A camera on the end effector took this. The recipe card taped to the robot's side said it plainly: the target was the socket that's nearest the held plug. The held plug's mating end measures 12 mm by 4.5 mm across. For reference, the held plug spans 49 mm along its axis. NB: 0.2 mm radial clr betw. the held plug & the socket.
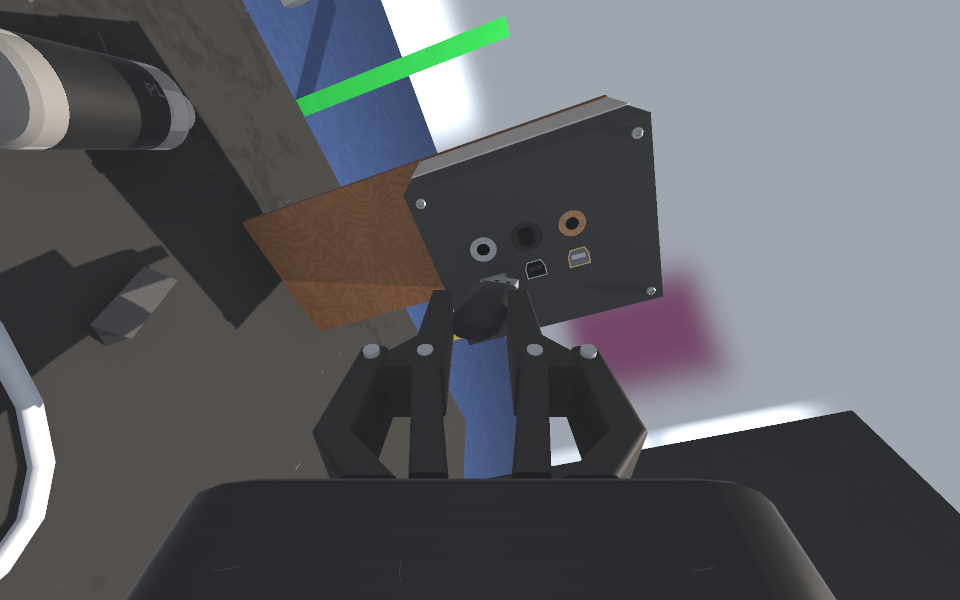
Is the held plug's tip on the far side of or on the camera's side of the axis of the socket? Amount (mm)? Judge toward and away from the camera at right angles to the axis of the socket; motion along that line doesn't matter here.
camera's side, 1.1 mm
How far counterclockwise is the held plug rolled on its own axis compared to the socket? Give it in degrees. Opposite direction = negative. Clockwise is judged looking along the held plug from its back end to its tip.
-18
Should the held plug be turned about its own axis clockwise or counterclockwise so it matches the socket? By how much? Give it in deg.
counterclockwise, 18°
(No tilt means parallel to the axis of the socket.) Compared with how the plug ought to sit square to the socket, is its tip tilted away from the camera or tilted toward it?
Away from the camera
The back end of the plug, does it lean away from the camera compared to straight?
No
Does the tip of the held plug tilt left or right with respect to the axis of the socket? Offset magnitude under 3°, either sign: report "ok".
right
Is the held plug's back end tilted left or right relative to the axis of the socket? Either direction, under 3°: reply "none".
left
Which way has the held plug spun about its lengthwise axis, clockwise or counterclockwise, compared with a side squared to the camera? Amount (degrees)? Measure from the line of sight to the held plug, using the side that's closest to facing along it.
counterclockwise, 30°
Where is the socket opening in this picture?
(494, 280)
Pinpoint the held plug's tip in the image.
(505, 281)
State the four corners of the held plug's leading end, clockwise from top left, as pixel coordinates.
(493, 275), (518, 279), (518, 288), (493, 284)
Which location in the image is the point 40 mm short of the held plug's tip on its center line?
(477, 320)
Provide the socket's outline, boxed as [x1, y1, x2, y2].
[479, 272, 508, 288]
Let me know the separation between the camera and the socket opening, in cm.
17.5 cm
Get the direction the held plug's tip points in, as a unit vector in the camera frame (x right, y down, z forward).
[0.32, -0.40, 0.86]
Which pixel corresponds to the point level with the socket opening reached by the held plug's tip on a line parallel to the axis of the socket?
(505, 277)
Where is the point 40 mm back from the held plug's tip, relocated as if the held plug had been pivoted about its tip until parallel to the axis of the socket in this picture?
(512, 336)
